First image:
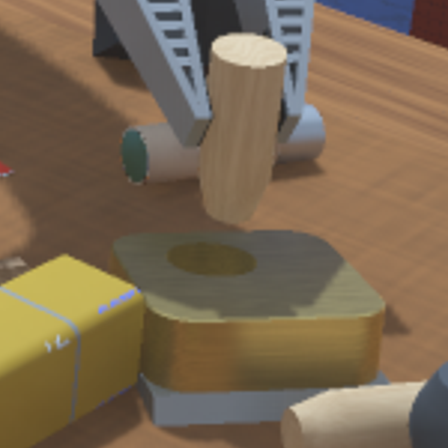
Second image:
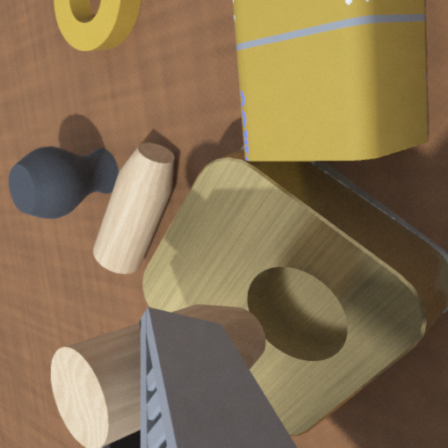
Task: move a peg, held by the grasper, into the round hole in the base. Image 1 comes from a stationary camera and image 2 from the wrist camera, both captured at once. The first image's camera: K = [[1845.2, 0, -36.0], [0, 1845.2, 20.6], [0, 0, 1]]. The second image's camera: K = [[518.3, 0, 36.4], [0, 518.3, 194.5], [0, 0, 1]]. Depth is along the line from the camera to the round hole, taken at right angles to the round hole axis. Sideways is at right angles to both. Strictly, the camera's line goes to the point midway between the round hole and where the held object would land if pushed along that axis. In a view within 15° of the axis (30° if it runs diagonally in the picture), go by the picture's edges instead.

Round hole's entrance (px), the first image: (211, 259)
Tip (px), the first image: (229, 211)
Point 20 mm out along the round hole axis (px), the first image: (217, 187)
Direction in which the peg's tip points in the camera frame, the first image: [-0.05, 0.91, 0.42]
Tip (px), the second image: (242, 333)
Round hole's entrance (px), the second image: (293, 313)
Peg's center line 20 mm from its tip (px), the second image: (179, 357)
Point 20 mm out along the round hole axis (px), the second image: (249, 350)
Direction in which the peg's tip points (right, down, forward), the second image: [0.86, -0.13, 0.49]
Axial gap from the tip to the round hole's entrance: 14.7 mm
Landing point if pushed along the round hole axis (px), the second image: (274, 308)
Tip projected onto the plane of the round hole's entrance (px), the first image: (225, 264)
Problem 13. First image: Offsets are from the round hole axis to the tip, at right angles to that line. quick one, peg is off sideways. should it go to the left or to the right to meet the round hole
to the left
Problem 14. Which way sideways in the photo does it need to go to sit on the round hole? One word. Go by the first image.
left
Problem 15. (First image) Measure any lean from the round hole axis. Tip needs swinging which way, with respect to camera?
Toward the camera.
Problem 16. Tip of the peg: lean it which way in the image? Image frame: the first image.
Right
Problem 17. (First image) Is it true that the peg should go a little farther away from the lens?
Yes
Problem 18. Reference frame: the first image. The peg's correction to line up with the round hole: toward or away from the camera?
Away
